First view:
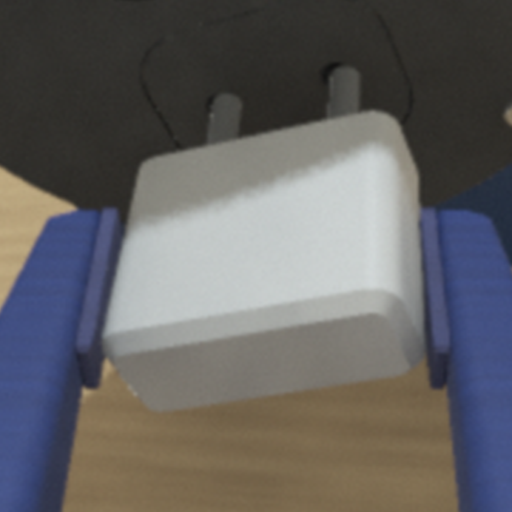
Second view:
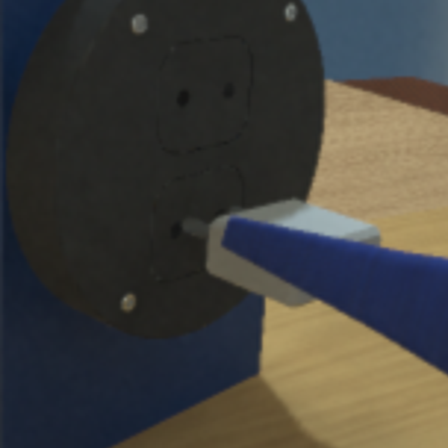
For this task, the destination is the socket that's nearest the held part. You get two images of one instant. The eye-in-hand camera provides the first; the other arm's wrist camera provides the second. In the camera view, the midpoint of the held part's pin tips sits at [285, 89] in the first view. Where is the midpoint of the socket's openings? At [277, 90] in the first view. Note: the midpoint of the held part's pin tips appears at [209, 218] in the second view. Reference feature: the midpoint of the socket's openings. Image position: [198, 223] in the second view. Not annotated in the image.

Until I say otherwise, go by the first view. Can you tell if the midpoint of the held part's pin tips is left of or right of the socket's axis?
Right
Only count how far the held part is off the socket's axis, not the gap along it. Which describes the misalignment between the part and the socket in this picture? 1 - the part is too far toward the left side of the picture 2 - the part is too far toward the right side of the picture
2
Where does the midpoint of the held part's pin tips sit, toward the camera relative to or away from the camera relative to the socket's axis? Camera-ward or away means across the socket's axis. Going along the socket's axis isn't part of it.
Toward
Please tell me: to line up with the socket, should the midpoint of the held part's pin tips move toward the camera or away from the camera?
Away
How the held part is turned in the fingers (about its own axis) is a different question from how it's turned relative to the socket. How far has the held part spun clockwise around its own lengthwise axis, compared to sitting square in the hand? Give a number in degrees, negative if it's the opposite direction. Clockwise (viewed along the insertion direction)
-19
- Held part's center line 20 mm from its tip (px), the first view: [276, 186]
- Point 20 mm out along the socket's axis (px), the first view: [274, 184]
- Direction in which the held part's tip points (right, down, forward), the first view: [0.04, -0.65, 0.76]
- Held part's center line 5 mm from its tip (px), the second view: [221, 222]
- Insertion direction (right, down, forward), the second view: [-0.75, -0.23, 0.62]
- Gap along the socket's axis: 2.3 mm
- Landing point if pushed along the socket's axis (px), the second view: [203, 216]
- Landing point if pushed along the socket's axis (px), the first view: [285, 79]
